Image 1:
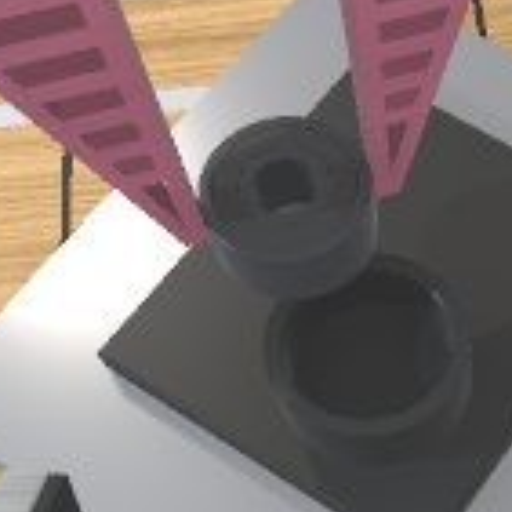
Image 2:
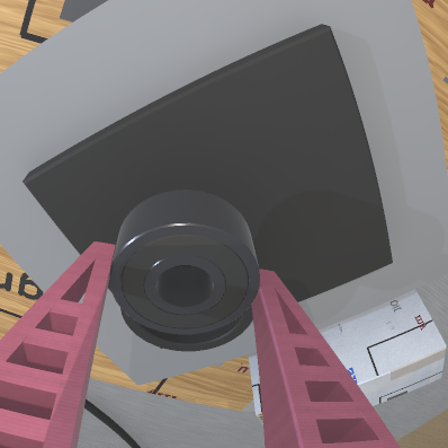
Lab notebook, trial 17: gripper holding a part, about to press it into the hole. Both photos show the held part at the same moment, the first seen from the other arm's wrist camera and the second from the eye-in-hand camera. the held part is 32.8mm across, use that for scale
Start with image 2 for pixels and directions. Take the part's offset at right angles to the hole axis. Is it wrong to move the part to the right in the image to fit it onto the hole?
No
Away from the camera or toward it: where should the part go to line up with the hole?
Away from it
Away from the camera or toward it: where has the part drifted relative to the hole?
Toward it
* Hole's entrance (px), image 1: [367, 341]
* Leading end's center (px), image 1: [296, 229]
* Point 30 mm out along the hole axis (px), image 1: [349, 252]
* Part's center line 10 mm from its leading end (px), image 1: [287, 197]
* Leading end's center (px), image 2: [184, 248]
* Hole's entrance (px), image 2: [188, 310]
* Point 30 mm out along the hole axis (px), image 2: [189, 397]
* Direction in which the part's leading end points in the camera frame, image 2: [0.04, -0.56, 0.83]
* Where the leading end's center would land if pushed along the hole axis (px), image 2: [184, 237]
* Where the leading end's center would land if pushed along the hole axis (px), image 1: [300, 243]
